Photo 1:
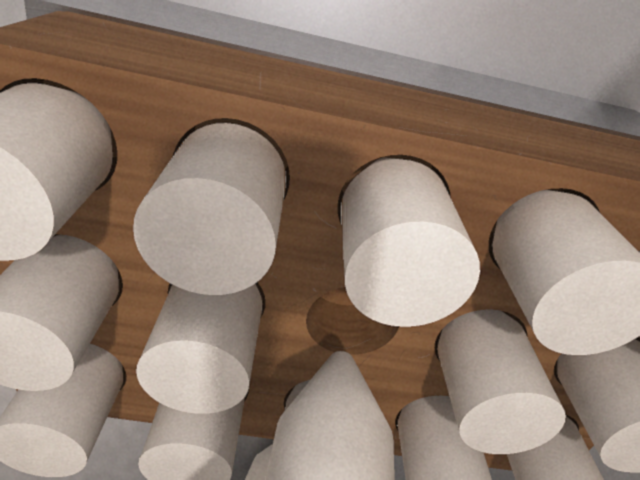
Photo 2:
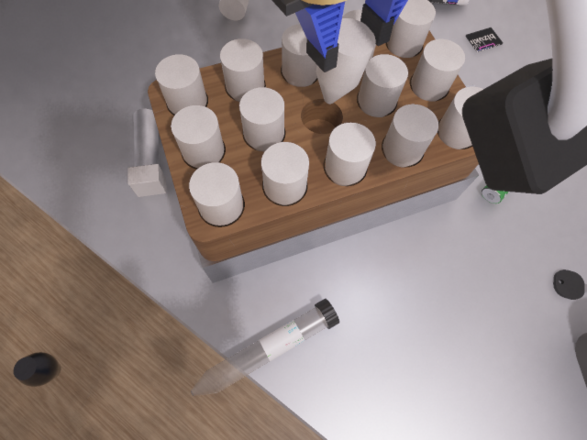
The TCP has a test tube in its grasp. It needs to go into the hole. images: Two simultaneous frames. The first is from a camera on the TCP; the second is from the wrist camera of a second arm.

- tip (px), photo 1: (341, 360)
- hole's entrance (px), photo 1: (353, 322)
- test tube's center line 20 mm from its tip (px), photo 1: (335, 419)
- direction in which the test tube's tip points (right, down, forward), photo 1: [0.11, -0.50, 0.86]
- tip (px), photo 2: (329, 99)
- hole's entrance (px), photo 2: (321, 116)
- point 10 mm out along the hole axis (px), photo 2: (323, 107)
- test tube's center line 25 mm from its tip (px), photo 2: (338, 73)
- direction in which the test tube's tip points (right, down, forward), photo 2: [-0.15, 0.38, 0.91]
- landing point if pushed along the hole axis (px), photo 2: (326, 113)
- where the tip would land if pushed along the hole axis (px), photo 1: (340, 321)

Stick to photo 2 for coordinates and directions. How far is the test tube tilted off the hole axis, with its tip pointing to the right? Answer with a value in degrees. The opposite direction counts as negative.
-7

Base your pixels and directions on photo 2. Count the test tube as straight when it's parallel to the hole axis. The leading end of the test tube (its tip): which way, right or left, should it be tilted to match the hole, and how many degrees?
Right, 7°

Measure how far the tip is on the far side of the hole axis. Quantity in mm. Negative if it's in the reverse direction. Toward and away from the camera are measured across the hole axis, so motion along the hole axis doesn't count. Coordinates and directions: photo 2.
2.5

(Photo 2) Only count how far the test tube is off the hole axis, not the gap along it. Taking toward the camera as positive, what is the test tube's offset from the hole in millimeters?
-2.5 mm

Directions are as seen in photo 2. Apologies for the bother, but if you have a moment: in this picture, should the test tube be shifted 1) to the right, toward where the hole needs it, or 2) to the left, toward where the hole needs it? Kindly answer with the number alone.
2

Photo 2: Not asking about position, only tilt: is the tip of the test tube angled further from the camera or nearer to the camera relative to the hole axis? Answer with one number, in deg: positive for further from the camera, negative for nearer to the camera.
-1

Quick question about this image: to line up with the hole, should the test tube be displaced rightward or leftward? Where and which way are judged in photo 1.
It should be displaced rightward.

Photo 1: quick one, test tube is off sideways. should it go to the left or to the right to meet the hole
to the right
